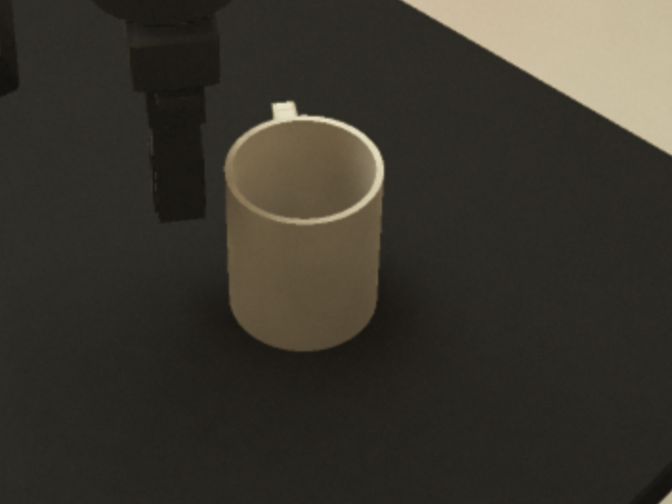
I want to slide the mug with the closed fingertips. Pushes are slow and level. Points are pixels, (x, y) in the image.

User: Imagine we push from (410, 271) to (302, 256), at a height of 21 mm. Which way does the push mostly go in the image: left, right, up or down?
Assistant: left

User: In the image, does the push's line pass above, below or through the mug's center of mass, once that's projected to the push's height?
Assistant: Through it

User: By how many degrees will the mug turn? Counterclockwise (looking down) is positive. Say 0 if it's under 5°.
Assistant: 0
